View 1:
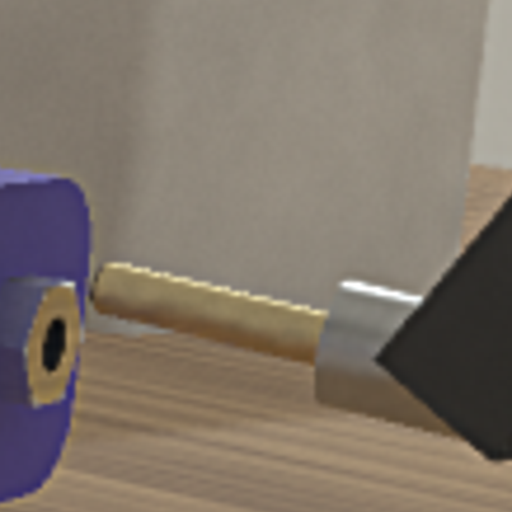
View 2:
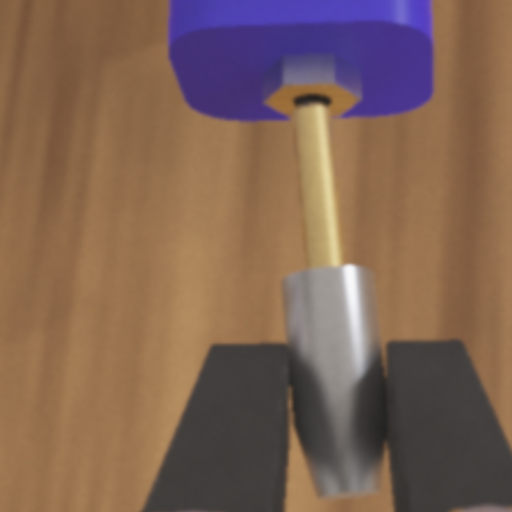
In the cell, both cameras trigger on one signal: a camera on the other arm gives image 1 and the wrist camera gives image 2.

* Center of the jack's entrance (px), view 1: (53, 344)
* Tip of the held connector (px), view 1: (96, 285)
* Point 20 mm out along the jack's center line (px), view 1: (311, 392)
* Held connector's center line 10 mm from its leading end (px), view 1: (227, 317)
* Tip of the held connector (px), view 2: (310, 107)
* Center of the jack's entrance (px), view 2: (312, 101)
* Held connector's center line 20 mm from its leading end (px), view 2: (329, 297)
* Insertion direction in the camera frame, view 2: [-0.02, -0.91, 0.41]
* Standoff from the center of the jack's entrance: 2.8 mm
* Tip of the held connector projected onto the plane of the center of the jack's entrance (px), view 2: (309, 82)
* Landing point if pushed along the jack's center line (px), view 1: (61, 279)
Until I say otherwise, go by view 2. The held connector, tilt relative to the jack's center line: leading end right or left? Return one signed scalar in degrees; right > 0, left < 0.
-5
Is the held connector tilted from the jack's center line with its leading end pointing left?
Yes
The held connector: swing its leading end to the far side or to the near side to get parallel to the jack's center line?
Far side
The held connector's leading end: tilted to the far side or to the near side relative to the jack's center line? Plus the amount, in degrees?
Near side, 4°
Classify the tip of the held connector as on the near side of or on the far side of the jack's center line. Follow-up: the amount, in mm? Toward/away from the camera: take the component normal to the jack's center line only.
Near side, 5.0 mm
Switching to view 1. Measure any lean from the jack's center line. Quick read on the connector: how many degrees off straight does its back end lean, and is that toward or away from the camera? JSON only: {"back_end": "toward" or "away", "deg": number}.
{"back_end": "away", "deg": 5}
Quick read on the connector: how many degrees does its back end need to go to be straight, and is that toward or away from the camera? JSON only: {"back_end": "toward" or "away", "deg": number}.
{"back_end": "toward", "deg": 5}
